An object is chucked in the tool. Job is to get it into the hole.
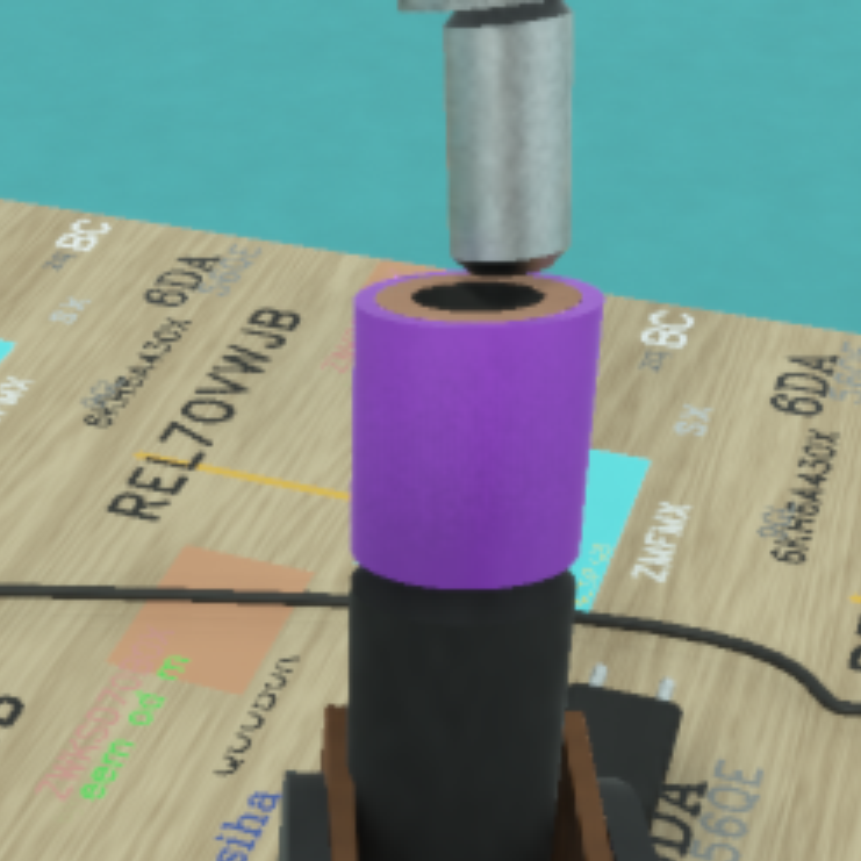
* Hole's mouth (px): (477, 297)
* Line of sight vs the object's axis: 78.5 degrees
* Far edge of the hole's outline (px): (479, 281)
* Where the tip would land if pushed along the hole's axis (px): (508, 292)
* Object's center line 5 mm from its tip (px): (508, 149)
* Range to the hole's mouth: 8.4 cm
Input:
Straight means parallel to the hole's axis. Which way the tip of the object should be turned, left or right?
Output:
It should be turned to the left.
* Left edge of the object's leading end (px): (468, 271)
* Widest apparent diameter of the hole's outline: 134 px
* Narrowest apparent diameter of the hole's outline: 31 px
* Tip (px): (510, 267)
